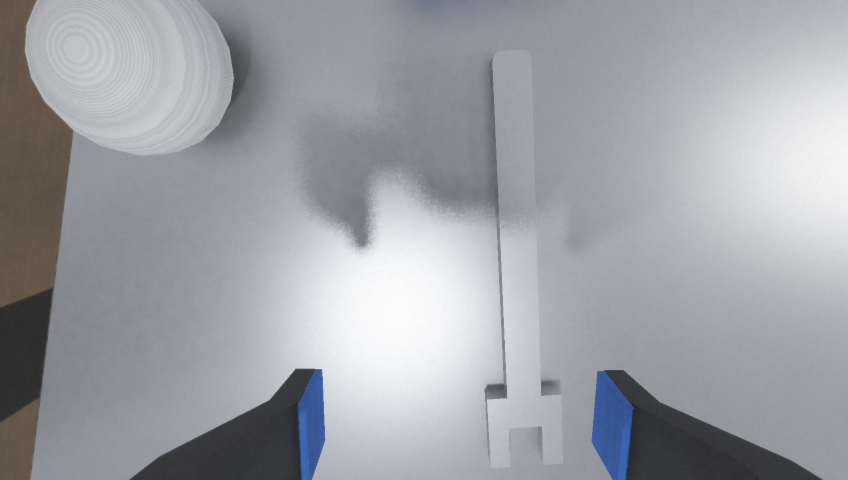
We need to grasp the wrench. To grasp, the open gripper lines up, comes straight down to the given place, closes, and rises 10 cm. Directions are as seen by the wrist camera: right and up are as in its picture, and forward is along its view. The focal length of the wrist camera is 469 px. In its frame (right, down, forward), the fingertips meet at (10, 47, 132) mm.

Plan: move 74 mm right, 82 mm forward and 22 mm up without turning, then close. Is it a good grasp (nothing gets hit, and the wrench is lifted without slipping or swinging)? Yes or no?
No
